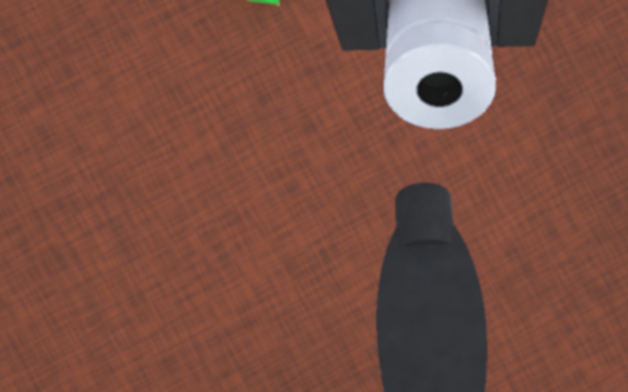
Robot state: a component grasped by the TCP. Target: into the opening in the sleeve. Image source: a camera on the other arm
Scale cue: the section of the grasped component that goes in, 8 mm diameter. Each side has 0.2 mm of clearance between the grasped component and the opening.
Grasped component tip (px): (422, 196)
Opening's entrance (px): (439, 89)
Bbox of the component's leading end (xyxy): [396, 182, 449, 209]
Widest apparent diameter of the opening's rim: 46 px
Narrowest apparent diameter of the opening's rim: 35 px
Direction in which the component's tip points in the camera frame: [-0.05, -0.77, 0.63]
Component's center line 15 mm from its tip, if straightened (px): (423, 289)
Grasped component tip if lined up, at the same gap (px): (443, 220)
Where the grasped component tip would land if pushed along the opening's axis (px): (422, 66)

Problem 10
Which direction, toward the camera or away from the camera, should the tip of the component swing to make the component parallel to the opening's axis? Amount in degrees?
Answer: 10 degrees away

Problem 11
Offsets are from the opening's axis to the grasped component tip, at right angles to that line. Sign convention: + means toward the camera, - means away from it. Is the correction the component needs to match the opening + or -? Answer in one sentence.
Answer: The correction is -.
